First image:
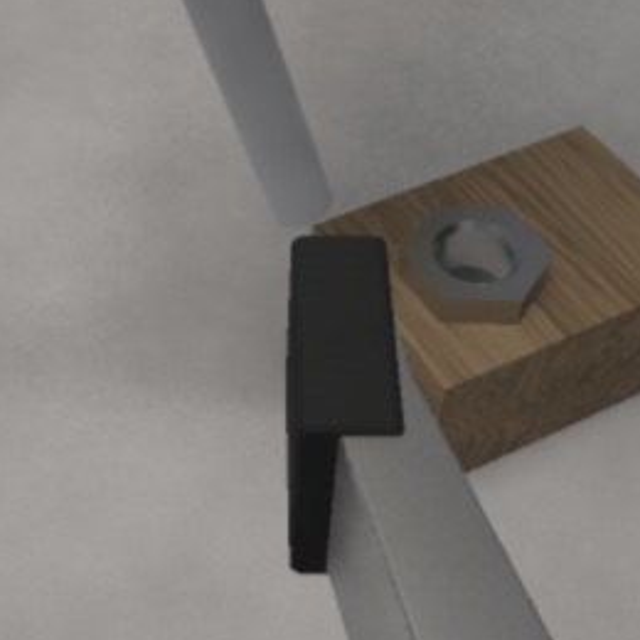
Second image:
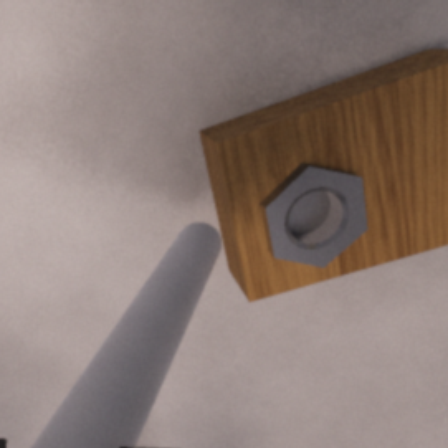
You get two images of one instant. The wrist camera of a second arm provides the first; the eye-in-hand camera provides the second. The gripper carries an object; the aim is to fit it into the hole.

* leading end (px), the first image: [301, 203]
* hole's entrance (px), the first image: [477, 251]
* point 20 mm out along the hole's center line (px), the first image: [489, 183]
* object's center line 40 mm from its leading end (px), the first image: [244, 55]
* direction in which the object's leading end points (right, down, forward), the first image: [0.29, 0.61, 0.74]
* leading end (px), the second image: [198, 244]
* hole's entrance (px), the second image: [316, 219]
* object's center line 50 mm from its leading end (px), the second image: [167, 301]
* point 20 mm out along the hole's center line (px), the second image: [338, 235]
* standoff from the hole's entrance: 22 mm
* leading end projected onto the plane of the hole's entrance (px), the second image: [187, 226]
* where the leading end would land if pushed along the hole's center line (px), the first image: [298, 279]
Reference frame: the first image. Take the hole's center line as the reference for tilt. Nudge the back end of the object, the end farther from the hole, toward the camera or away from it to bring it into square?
Away from it
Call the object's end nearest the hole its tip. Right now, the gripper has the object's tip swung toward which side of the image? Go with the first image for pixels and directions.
Right
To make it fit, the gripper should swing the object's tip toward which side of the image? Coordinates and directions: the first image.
Left
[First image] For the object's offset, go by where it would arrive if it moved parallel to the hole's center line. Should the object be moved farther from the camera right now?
Yes
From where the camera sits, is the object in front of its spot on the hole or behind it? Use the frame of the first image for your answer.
in front
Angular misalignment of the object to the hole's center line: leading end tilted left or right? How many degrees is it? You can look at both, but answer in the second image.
right, 17 degrees
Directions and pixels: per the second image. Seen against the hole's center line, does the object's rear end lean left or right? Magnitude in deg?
left, 17 degrees
